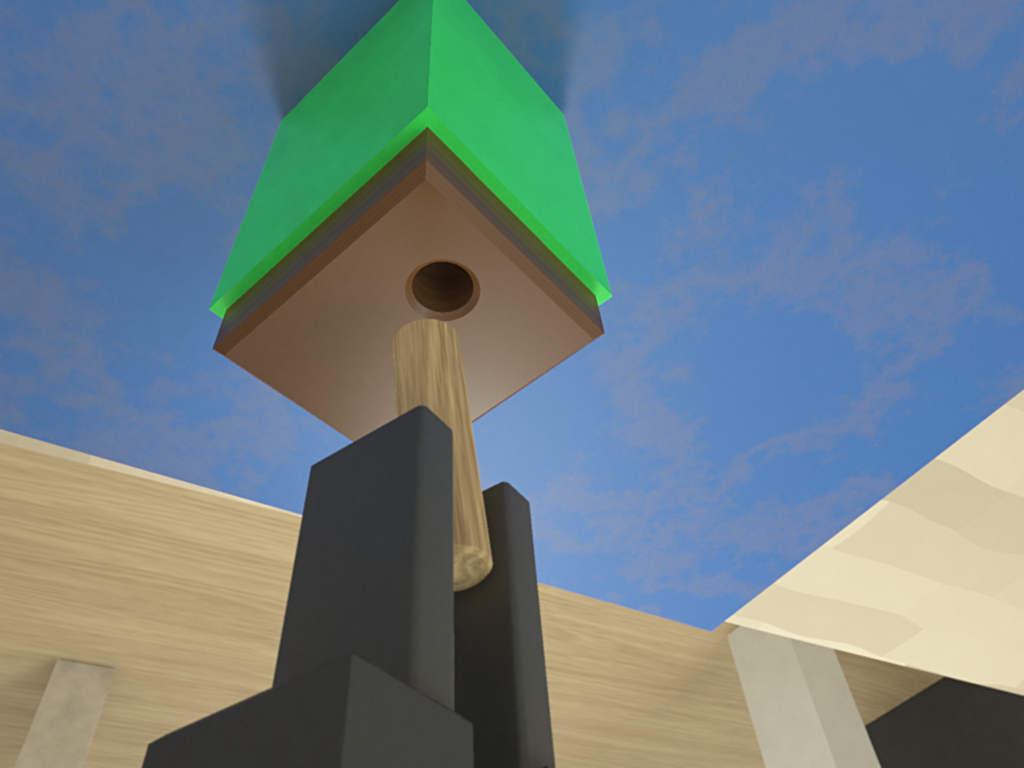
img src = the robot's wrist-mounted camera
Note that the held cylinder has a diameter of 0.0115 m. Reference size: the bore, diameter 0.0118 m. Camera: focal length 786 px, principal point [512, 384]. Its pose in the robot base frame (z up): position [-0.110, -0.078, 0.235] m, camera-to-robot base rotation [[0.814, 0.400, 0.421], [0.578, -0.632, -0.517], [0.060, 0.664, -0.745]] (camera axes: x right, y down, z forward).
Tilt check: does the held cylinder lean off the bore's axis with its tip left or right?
left

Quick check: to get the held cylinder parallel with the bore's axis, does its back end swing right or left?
left

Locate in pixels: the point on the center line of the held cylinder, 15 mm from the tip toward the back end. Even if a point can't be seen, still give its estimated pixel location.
[432, 406]

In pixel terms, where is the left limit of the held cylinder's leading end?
[396, 342]

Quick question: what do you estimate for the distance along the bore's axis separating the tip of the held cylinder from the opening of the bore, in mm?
17.6 mm

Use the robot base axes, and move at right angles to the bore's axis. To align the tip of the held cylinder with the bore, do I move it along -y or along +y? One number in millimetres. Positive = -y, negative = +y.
0.0

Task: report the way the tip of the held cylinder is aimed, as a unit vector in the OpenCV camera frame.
[-0.14, -0.72, 0.68]

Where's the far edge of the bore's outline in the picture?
[442, 316]

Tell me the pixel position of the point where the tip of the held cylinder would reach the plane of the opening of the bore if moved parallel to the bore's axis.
[428, 283]

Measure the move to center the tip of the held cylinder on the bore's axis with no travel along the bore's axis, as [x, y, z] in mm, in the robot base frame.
[3.3, 0.0, 0.0]

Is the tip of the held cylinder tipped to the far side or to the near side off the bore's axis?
near side

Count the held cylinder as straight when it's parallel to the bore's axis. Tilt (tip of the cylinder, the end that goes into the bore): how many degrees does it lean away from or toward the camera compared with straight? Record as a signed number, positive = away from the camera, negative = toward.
-4.2°

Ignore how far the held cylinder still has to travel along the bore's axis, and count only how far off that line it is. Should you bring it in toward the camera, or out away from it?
Out away from it

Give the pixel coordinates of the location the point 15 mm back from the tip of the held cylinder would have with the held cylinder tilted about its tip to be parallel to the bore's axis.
[424, 401]

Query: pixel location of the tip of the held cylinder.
[426, 341]

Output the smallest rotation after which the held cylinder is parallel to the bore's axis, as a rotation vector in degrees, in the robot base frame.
[-1, -7, 0]

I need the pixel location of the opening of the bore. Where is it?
[442, 291]

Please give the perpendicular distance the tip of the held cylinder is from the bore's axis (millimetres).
3.3 mm

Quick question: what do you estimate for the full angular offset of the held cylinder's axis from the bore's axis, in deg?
6.8°
